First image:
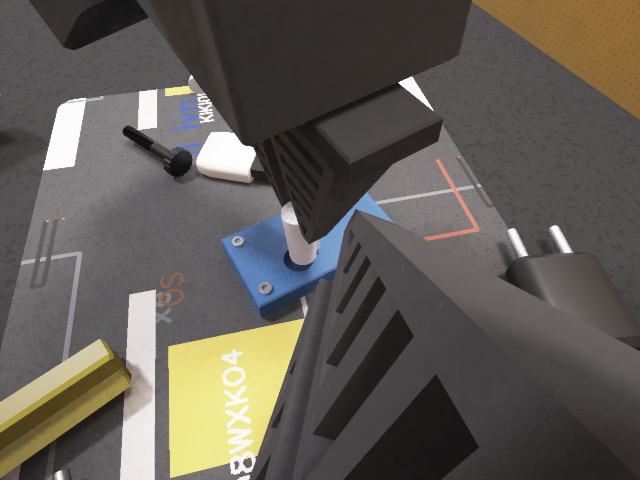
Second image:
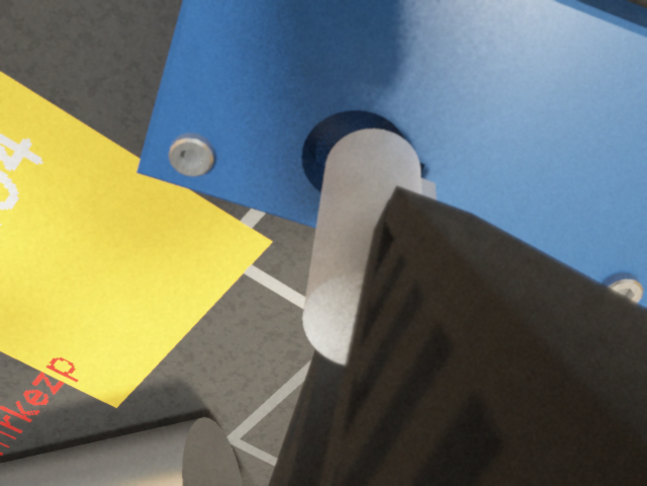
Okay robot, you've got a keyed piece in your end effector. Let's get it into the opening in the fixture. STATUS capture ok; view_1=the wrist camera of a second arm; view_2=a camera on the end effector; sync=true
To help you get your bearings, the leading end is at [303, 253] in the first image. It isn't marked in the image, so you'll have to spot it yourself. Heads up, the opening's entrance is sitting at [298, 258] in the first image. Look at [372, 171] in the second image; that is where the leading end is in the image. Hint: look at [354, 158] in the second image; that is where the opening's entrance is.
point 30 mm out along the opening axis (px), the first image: [296, 210]
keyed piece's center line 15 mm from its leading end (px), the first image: [299, 231]
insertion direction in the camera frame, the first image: [-0.01, 0.59, 0.81]
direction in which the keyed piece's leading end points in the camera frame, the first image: [0.06, 0.57, 0.82]
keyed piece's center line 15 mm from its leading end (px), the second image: [368, 246]
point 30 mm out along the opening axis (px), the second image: [361, 337]
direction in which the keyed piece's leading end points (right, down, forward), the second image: [0.07, -0.56, 0.82]
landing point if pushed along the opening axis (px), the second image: [372, 163]
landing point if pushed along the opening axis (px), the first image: [303, 256]

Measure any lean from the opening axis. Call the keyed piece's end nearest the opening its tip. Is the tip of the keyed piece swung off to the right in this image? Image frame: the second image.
Yes.

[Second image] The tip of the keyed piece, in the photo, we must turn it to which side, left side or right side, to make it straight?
left

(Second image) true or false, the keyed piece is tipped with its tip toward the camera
false

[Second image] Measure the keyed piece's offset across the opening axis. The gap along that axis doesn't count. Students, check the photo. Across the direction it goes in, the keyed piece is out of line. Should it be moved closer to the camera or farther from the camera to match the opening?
Closer

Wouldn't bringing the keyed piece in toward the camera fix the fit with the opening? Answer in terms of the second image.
Yes

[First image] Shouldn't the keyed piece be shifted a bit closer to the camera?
Yes

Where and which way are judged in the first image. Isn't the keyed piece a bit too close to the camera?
No

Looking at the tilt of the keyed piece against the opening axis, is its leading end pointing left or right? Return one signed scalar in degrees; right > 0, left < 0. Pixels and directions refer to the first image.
4

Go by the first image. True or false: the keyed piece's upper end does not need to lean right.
false
